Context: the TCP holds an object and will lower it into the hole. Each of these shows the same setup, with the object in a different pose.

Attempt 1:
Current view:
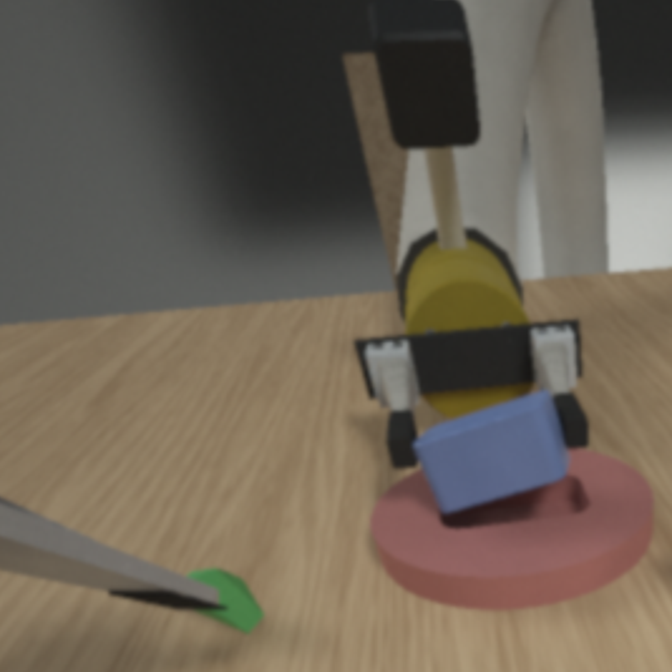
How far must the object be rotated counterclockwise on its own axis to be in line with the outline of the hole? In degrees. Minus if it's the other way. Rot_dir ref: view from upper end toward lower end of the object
+13

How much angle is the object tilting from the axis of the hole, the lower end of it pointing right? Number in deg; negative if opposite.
+13

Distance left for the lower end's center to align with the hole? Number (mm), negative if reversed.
-1.4
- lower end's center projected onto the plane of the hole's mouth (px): (510, 504)
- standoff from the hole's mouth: 7.2 mm

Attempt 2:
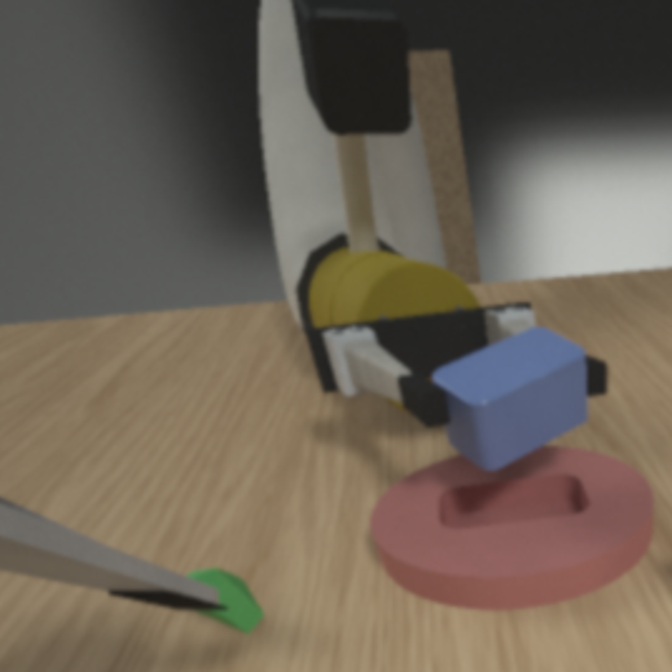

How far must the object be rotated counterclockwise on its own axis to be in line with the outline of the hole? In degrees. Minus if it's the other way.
-30

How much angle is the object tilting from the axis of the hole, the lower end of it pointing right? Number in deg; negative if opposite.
+1

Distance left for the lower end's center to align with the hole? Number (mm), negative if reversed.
+5.5
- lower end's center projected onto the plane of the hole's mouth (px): (526, 489)
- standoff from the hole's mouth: 22.2 mm

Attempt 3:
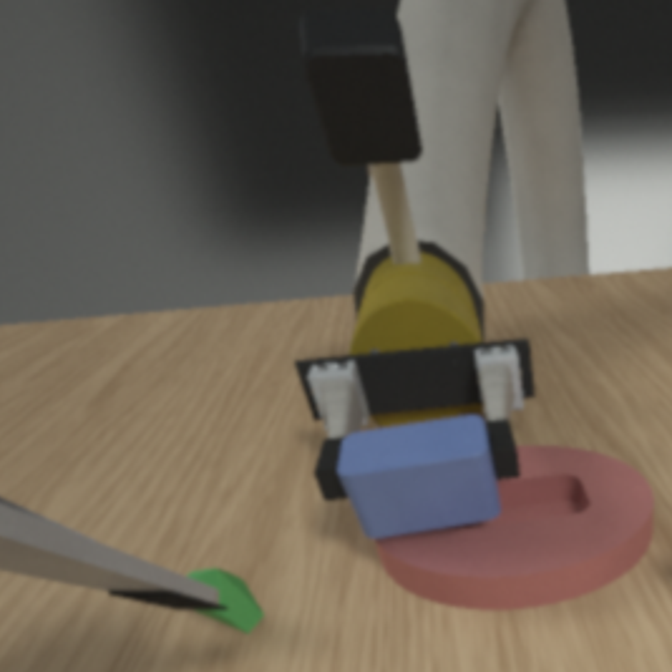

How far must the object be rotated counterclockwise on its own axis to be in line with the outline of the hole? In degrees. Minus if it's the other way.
+2

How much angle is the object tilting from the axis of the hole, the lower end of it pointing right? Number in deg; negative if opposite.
+3

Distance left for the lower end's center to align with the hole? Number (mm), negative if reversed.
-28.9
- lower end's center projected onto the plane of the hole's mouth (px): (436, 521)
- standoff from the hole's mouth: 4.9 mm

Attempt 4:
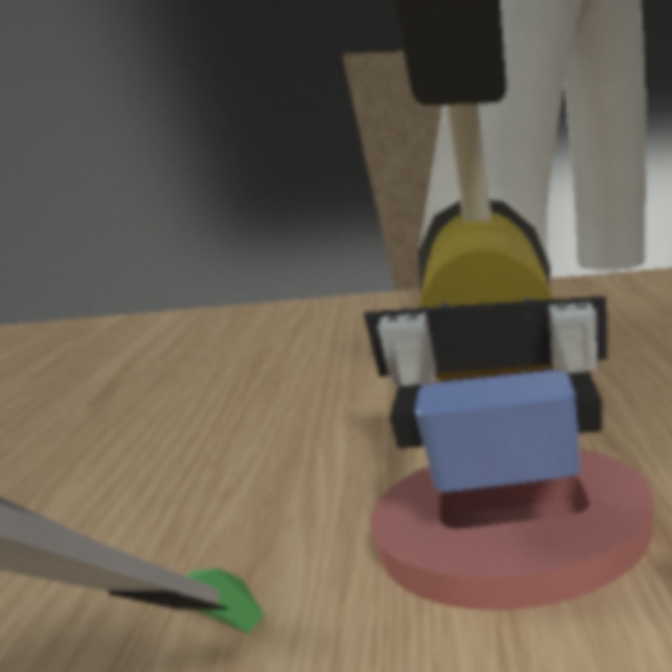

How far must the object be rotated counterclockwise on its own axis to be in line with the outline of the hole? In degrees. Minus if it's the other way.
+3

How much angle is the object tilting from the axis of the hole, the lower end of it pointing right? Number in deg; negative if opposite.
+1
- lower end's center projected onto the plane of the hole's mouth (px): (514, 522)
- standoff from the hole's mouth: 19.6 mm

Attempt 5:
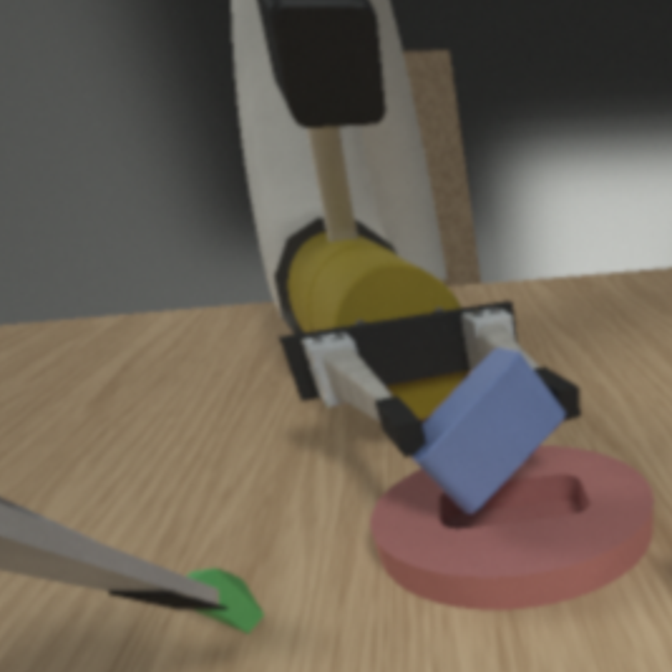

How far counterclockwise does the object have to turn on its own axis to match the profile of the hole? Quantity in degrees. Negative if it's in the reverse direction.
-17

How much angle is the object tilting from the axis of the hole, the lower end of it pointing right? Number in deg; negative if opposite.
+33

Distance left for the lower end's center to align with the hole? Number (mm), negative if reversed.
+0.1
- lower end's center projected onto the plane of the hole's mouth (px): (514, 505)
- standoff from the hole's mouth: 17.4 mm

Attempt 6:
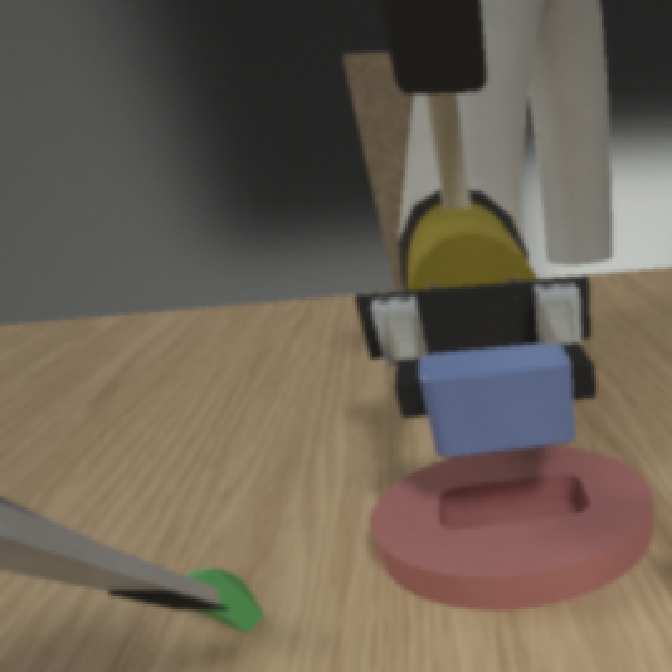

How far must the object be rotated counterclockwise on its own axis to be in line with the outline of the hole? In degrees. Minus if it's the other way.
0

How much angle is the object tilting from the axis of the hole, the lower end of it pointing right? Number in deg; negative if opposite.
0

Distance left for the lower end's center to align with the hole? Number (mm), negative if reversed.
0.0
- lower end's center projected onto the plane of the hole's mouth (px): (513, 500)
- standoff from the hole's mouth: 23.5 mm

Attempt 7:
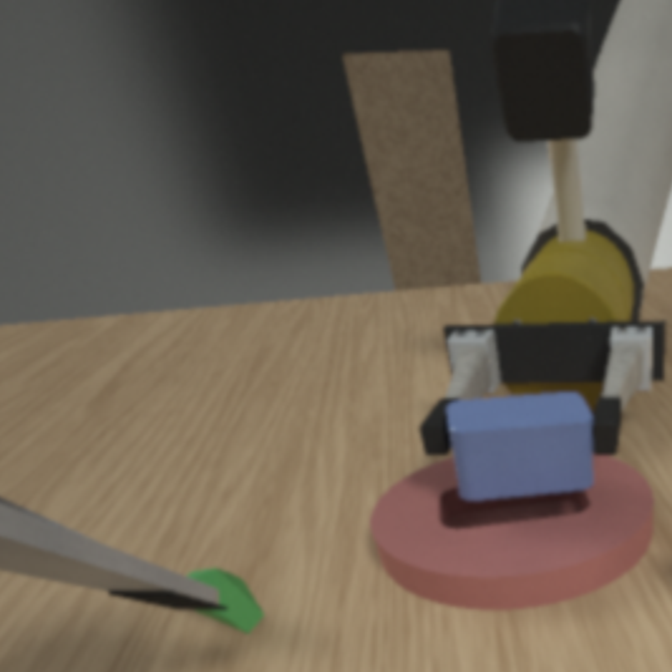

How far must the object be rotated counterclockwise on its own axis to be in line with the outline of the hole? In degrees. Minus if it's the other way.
-1

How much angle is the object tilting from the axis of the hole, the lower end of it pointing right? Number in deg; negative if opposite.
-2

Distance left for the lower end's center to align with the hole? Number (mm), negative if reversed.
+5.2
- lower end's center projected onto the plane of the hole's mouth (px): (527, 500)
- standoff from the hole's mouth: 8.2 mm
